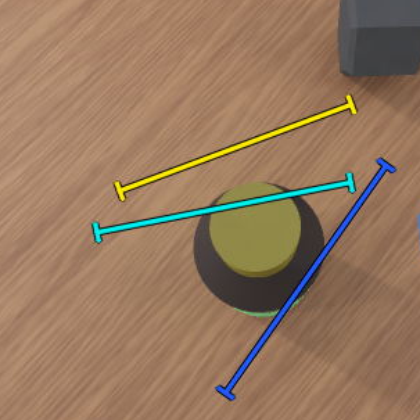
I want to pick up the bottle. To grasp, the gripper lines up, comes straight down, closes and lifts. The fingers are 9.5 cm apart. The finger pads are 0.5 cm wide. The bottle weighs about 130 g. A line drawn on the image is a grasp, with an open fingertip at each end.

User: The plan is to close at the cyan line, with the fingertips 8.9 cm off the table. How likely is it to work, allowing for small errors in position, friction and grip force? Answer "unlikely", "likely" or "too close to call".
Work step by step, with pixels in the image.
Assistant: Open fingertips: [97, 232] and [350, 182]
Way in: clear.
The fingers overlap it by 2.8 cm from their tips.
They meet a corner or a slope.
That's too steep for friction to hold.
Answer: unlikely
